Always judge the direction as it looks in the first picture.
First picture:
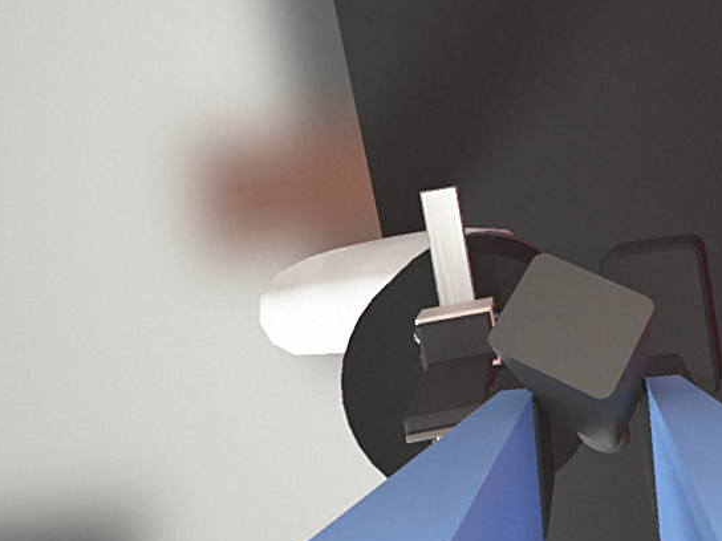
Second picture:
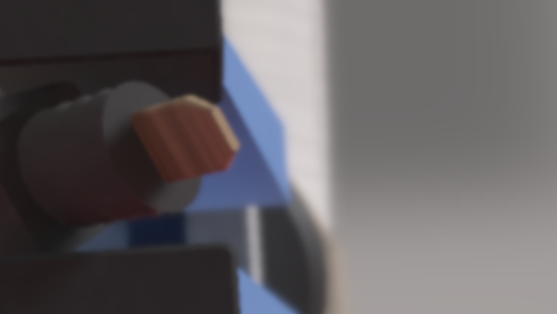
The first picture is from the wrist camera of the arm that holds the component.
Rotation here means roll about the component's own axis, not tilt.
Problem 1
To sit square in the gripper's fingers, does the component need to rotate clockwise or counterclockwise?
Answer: Counterclockwise
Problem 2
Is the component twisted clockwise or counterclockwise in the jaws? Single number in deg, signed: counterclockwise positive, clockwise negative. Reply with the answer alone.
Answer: -31.4
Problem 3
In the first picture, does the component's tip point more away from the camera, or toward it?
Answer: Away
